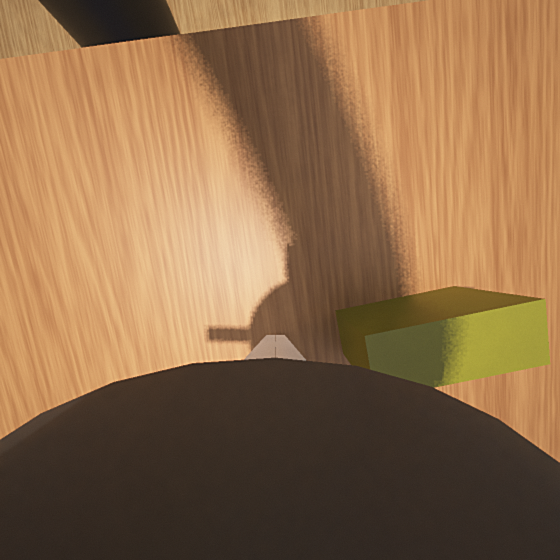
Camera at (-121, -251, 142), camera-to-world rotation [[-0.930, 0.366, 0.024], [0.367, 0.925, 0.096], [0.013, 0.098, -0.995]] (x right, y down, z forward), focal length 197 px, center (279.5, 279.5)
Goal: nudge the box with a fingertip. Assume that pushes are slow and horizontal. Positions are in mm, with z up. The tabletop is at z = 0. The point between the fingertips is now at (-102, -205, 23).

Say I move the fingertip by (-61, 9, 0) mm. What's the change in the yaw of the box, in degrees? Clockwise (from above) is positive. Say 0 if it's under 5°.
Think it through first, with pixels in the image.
The push goes from (275, 340) to (371, 318).
In the image, it goes mostly right.
The center of mass is at (422, 332).
The push's line passes above the center of mass.
Pushing right, above the center of mass, turns it clockwise.
Answer: 12

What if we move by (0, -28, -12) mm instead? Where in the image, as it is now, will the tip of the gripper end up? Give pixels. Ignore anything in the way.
(260, 295)

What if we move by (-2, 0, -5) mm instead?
(279, 335)
